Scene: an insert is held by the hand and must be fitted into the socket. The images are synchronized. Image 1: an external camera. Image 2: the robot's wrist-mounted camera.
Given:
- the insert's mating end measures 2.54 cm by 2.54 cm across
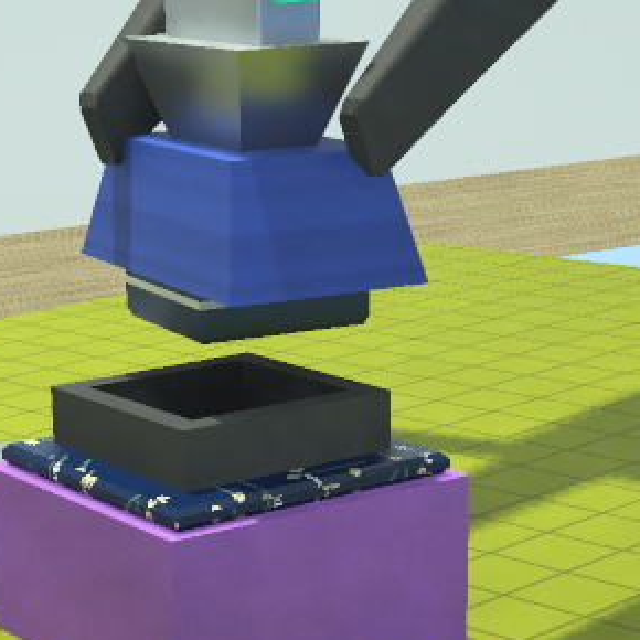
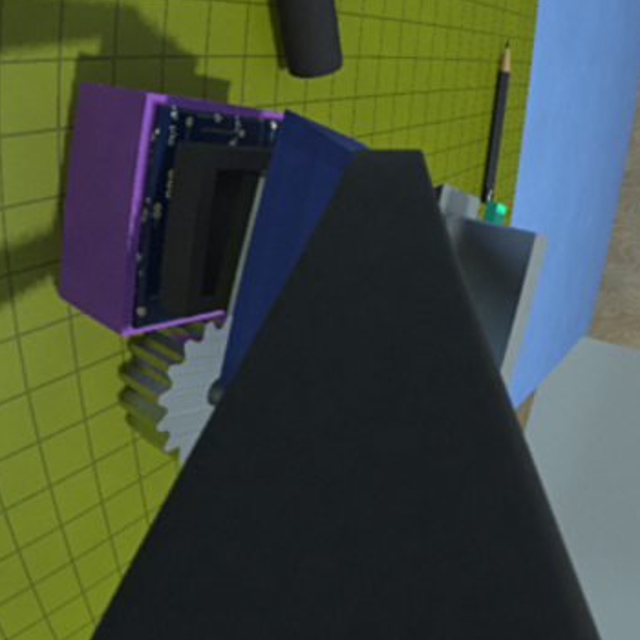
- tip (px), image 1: (245, 319)
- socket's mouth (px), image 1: (217, 388)
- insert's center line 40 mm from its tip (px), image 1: (239, 22)
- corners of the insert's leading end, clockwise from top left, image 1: (133, 315), (283, 297), (363, 324), (203, 344)
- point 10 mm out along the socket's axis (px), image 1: (216, 317)
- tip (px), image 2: (266, 245)
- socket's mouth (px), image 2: (251, 230)
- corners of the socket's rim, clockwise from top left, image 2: (216, 168), (296, 171), (280, 281), (200, 297)
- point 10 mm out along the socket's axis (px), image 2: (286, 242)
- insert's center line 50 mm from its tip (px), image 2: (503, 318)
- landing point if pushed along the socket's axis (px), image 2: (234, 234)
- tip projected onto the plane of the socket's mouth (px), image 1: (246, 382)
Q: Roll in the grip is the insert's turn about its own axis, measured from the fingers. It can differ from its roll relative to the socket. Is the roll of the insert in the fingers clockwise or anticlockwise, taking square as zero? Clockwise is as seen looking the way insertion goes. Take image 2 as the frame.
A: clockwise
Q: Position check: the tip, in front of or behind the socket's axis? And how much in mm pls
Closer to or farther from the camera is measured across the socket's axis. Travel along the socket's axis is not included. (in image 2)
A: in front, 5 mm
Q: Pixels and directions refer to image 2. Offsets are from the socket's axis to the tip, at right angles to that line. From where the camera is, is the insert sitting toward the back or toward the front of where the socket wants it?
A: front
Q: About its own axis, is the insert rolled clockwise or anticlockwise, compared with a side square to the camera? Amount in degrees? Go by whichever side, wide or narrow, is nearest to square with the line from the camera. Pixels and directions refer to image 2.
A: anticlockwise, 7 degrees
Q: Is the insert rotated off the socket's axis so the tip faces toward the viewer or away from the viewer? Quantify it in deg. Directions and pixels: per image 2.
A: 0 degrees
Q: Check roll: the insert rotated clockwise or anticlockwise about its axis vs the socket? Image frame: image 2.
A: clockwise
